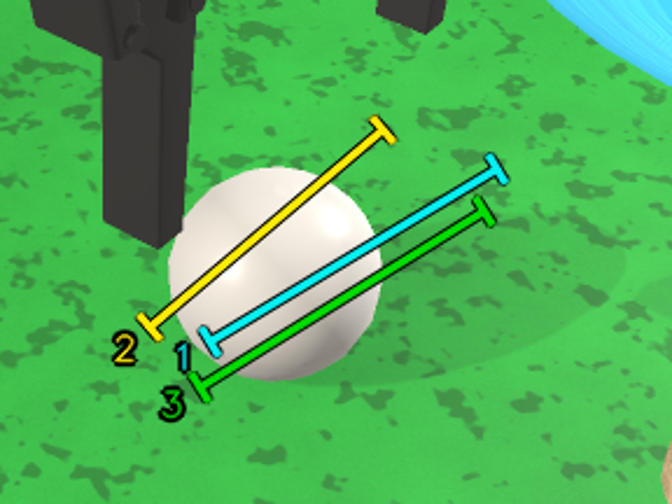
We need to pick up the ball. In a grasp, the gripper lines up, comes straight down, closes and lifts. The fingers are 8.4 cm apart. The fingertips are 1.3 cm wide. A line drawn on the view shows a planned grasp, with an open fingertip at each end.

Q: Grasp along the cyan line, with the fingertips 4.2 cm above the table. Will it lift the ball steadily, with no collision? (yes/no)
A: no
